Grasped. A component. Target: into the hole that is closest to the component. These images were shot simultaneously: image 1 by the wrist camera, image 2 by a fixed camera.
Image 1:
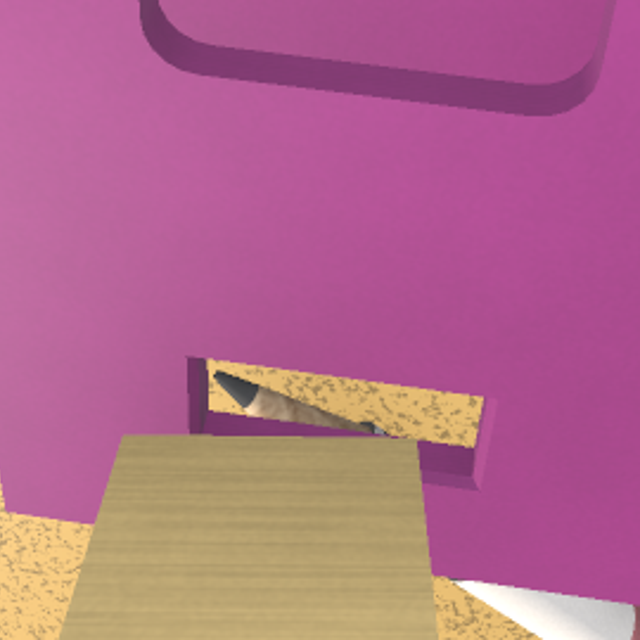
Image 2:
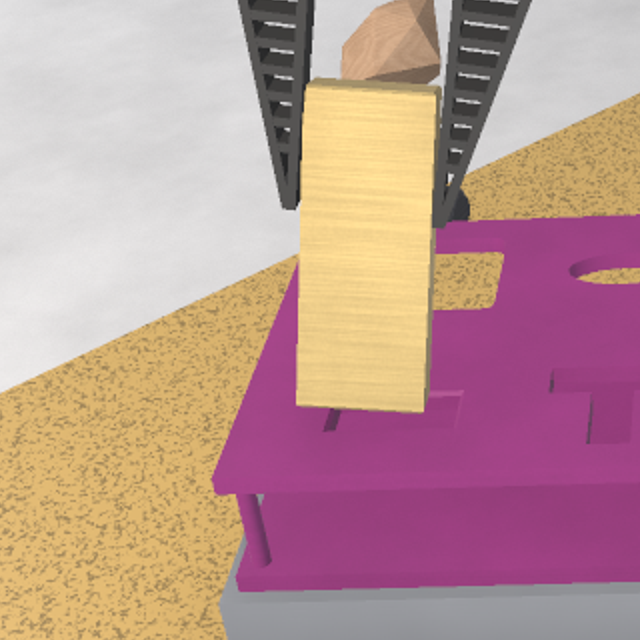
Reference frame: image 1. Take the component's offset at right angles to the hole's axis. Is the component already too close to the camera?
No

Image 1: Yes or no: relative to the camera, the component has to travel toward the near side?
Yes

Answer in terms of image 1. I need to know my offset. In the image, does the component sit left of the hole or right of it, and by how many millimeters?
Left of it, 5.9 mm

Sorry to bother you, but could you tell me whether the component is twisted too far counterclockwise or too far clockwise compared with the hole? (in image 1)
Counterclockwise

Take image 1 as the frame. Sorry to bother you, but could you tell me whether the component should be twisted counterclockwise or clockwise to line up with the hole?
Clockwise

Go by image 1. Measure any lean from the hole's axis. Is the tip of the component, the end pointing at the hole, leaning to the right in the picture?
No

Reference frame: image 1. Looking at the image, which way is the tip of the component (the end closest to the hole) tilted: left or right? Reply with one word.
left

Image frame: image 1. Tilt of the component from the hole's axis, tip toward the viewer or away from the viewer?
Away

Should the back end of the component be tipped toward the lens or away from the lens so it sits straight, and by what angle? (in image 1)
Away from the lens, 18°
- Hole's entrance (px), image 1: (337,425)
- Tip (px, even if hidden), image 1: (270,485)
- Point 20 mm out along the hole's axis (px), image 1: (307,594)
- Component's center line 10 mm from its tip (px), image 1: (264,549)
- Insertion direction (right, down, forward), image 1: [0.11, -0.54, 0.83]
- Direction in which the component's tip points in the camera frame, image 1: [-0.03, -0.28, 0.96]
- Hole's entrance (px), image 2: (394,410)
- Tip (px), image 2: (363,402)
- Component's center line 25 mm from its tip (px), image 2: (366,305)
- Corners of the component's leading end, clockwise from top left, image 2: (308,390), (426,398), (420,413), (299,406)
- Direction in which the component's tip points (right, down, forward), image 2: [-0.07, 0.97, 0.24]
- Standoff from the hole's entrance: 5.8 mm
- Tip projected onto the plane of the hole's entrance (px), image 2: (367,421)
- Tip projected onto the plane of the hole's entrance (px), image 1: (280,440)

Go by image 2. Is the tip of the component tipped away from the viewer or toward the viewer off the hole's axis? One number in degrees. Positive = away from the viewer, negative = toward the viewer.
-15

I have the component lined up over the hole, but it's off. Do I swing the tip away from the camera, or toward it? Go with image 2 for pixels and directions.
Away from the camera.

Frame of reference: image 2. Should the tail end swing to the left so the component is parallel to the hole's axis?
Yes

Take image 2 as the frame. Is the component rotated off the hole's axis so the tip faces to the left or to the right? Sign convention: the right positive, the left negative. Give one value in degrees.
-11
